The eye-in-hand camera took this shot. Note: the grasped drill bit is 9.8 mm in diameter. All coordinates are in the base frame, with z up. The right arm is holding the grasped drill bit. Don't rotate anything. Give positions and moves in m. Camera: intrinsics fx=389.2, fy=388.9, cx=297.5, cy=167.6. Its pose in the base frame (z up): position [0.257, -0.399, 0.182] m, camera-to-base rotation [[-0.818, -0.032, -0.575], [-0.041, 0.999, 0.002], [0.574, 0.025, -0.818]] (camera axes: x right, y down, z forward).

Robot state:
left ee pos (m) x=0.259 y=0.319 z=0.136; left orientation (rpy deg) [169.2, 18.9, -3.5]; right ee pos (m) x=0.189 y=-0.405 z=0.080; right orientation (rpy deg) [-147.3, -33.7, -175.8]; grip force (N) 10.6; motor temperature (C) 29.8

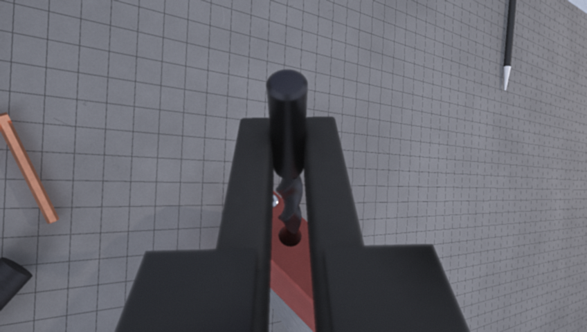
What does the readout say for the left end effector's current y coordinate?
0.319

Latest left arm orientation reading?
[169.2, 18.9, -3.5]
